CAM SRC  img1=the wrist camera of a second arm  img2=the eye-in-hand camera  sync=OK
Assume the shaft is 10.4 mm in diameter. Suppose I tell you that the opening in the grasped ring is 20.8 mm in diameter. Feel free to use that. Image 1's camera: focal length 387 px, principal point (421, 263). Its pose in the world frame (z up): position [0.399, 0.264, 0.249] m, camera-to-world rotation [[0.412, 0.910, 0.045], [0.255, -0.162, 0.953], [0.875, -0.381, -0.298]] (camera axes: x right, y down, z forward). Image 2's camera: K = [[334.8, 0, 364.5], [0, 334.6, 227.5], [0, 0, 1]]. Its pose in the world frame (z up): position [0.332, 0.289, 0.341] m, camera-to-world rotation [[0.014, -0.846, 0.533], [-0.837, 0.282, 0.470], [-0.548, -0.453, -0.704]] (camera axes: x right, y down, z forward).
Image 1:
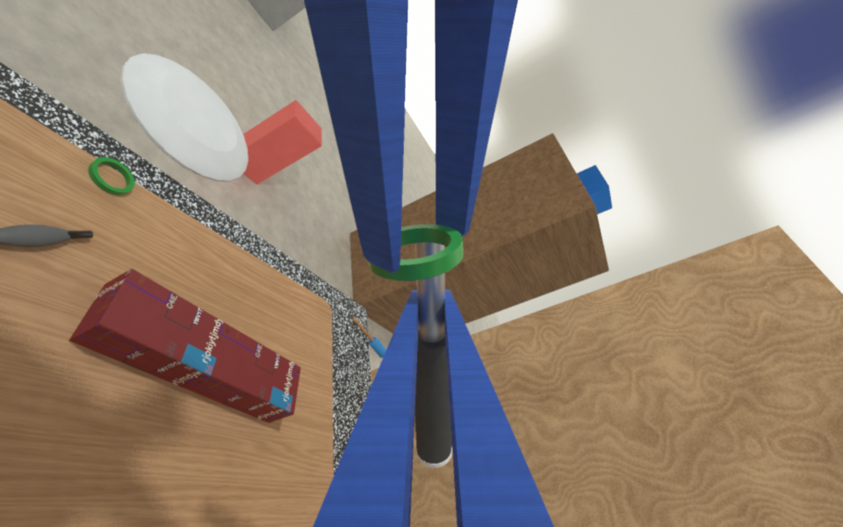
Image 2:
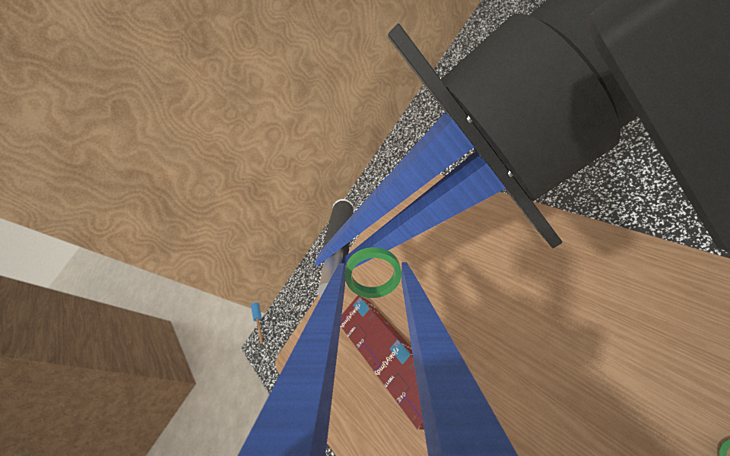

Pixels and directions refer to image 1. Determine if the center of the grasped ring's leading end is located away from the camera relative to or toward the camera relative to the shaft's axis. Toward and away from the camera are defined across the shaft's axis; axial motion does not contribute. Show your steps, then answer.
Image 1: leading end at (416, 257), shaft at (429, 234)
Image 2: leading end at (372, 270), shaft at (327, 291)
Let g be the gap along the axis, d the offset away from image 1's camera, and s the offset to the right in image 1
s ≈ -4.5 mm
In image 1 it looks -6.5 mm out along the axis: 0.92 g + 0.39 d + 0.01 s = -6.5
In image 2 it looks 19.4 mm across the axis (right is positive): -0.57 d - 0.82 s = 19.4
Solving: g = 4.7 mm, d = -27.6 mm
Answer: Toward
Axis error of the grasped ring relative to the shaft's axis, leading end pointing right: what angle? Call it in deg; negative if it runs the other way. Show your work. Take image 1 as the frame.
Leading end at (416, 257)
10 mm back along its center line: (411, 225)
If it were straight, that would be at (414, 224)
The difference has a component of 3.4 px left
At about 3.68 px/mm, that's 3.4 / 3.68 = 0.9 mm
Its rear end leans asin(0.9 / 10) = 5° that way, so its leading end points right
Answer: +5
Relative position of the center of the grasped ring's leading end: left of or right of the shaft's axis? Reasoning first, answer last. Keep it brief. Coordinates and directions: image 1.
Leading end at (416, 257), shaft at (429, 234)
Gap along the axis ≈ 4.6 mm
Pushed straight on, it lands at (416, 272)
Its miss has a component of 13.9 px left
Scale that way ≈ 3.12 px/mm
Offset = 13.9 / 3.12 = 4.5 mm
Answer: Left
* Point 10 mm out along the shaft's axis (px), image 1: (429, 207)
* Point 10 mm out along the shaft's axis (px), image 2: (325, 303)
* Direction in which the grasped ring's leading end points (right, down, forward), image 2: [-0.05, -0.49, 0.87]
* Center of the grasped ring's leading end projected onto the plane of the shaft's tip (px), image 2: (372, 265)
